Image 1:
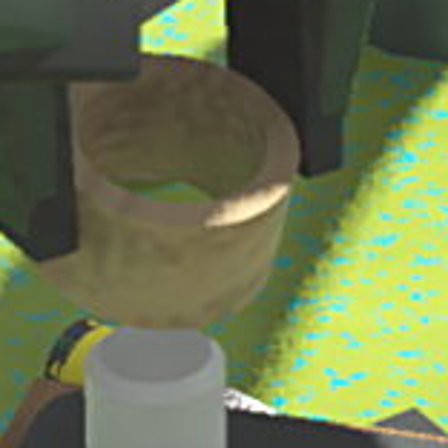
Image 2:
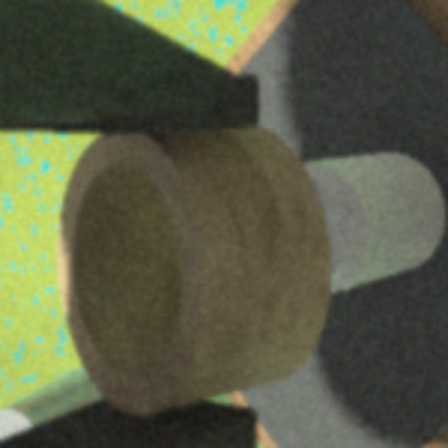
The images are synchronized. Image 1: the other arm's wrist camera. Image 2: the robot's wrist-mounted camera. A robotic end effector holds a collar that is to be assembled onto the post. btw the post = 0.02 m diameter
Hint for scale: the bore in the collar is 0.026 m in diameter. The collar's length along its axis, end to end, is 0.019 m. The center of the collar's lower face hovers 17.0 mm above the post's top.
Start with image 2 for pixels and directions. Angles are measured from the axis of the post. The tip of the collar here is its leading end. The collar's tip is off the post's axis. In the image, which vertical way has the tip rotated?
Down
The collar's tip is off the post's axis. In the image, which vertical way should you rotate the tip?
Up
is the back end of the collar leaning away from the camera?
yes
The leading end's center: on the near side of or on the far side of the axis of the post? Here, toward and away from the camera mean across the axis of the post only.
Near side
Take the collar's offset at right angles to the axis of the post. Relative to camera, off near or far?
Near
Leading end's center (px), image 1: (150, 238)
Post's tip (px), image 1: (155, 350)
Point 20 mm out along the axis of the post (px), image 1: (153, 227)
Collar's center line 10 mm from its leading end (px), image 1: (161, 185)
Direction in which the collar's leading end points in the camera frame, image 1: [-0.16, 0.80, 0.58]
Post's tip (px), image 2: (302, 230)
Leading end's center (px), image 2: (247, 250)
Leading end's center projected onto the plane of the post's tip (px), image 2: (314, 236)
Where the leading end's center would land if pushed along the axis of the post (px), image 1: (151, 342)
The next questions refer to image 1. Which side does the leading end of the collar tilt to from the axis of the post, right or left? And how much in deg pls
9 degrees left
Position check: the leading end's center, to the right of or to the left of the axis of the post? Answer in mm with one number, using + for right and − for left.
-1
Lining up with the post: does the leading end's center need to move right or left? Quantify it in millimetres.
1 mm right
